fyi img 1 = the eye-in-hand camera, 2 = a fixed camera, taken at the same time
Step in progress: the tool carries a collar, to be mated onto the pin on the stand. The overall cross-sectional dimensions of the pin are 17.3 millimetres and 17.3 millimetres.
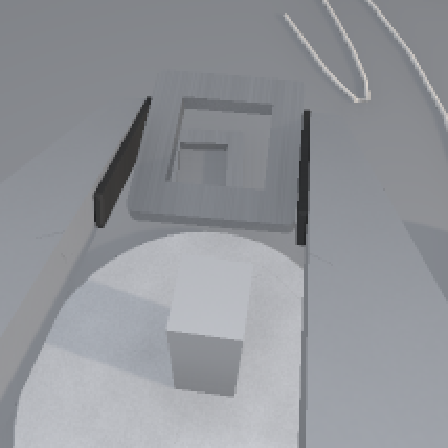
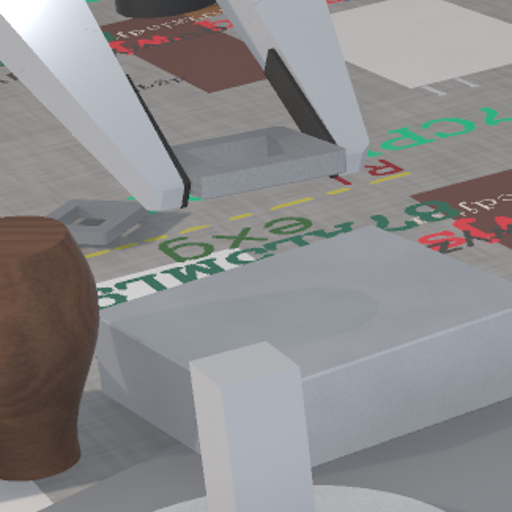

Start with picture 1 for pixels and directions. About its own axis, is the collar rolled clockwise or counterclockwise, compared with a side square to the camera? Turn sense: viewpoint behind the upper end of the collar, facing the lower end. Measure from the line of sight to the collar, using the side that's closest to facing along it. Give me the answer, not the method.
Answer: clockwise
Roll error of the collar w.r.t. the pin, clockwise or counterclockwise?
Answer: counterclockwise
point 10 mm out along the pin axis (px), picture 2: x=238, y=318
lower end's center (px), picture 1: x=222, y=151
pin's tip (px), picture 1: x=211, y=295
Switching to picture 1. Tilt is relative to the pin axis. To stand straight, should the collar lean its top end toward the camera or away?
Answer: away
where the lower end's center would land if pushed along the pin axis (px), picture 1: x=218, y=243
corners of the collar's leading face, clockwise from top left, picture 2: x=144, y=173, x=283, y=147, x=349, y=172, x=204, y=200
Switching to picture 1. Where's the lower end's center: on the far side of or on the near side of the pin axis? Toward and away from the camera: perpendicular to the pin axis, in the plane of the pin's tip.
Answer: far side
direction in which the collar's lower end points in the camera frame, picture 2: [0.11, 0.94, 0.34]
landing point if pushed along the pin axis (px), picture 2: x=269, y=382
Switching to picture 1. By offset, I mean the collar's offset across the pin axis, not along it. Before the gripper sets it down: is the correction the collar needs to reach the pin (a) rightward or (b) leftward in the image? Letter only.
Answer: b
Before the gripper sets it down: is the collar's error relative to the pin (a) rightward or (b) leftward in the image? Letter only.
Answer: a
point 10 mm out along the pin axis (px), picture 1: x=212, y=279
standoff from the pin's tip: 43.5 mm
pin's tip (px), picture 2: x=243, y=364
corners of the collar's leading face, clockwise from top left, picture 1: x=161, y=81, x=303, y=92, x=294, y=234, x=128, y=220
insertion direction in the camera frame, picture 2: [0.15, 0.90, 0.41]
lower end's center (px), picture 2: x=245, y=172
